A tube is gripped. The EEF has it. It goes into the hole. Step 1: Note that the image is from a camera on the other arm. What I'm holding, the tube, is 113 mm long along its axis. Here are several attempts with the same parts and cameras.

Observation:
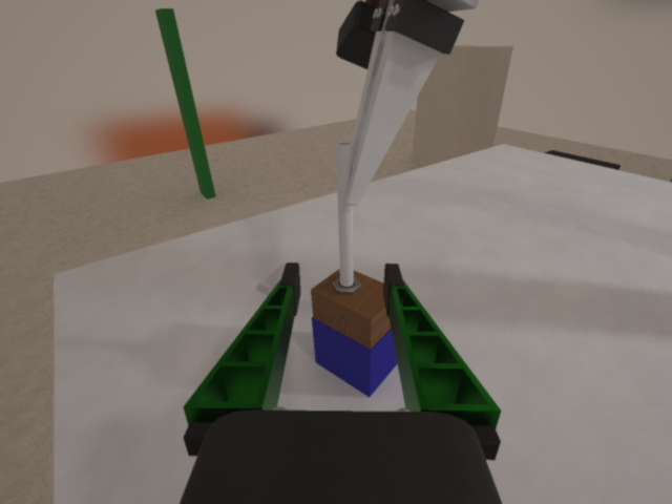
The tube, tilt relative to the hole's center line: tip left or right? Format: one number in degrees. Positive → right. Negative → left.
0.0
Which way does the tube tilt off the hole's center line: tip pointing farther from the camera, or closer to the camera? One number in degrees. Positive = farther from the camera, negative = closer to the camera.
0.0
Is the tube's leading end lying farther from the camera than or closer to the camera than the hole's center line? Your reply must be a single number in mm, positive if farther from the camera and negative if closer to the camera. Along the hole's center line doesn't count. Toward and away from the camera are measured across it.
0
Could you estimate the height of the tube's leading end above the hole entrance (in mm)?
1

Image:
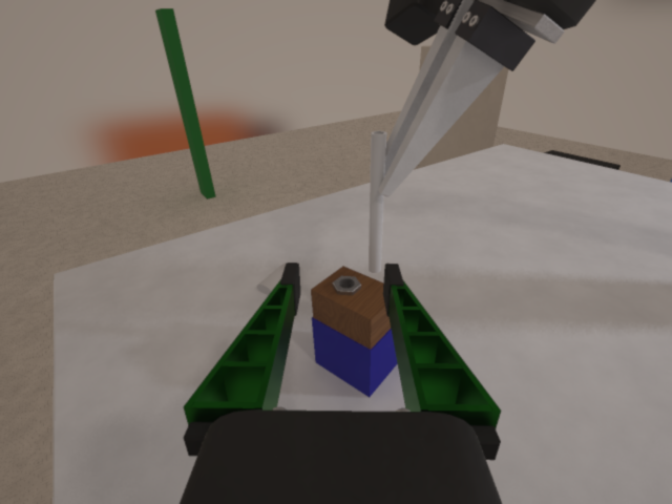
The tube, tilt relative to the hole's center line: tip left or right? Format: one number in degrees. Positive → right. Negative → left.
0.0
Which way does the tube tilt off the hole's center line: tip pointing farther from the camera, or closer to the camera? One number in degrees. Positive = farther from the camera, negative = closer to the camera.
0.0
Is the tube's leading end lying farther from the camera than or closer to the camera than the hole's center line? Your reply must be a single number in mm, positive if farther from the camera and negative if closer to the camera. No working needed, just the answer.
15
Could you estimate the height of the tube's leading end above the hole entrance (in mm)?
4

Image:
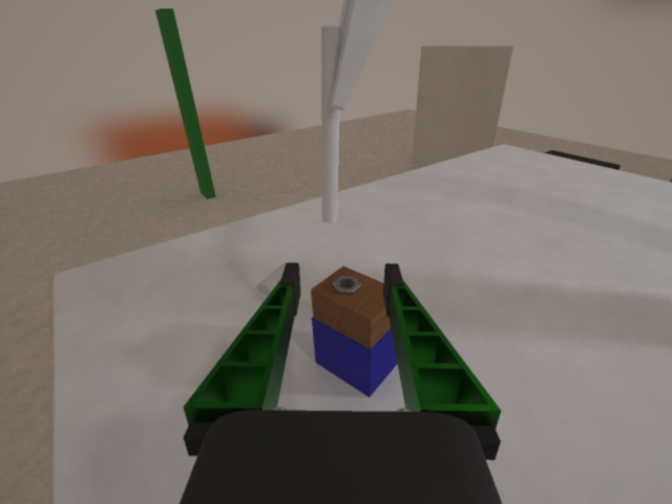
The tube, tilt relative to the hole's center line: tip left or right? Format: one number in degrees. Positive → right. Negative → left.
-2.9
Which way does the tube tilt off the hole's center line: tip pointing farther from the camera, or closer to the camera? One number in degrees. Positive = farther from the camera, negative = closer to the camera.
-2.3
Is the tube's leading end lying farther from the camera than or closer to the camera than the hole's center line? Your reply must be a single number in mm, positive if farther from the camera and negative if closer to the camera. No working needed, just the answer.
-14
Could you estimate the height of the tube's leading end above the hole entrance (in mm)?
65

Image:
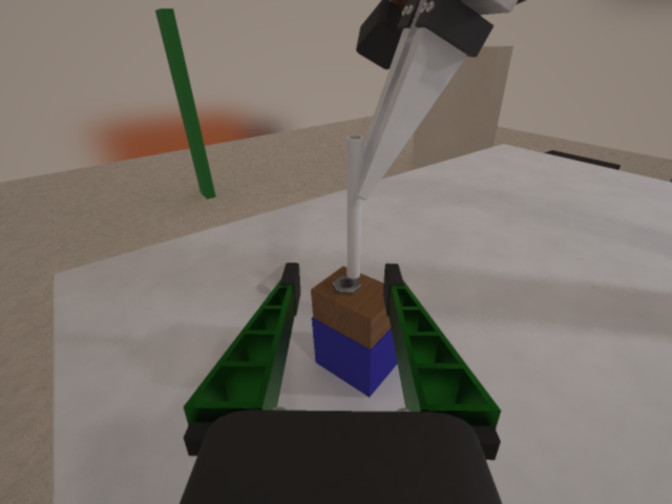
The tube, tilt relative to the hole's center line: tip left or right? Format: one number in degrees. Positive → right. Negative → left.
-0.8
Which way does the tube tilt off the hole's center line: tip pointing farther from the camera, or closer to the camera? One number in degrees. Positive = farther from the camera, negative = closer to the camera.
3.0
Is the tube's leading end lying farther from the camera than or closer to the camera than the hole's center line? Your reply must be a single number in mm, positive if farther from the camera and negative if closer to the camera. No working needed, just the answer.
5
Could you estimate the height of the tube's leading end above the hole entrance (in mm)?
5
